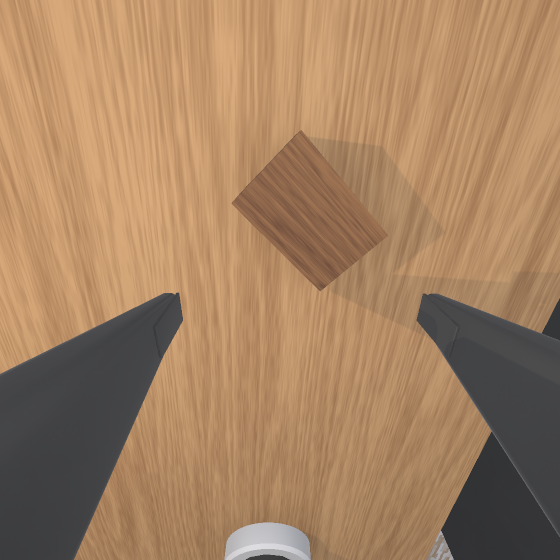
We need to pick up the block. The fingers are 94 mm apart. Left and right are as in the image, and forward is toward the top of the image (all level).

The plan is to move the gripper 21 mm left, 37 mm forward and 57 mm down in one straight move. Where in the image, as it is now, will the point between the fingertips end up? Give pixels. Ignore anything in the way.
[254, 191]

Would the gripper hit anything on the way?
Yes
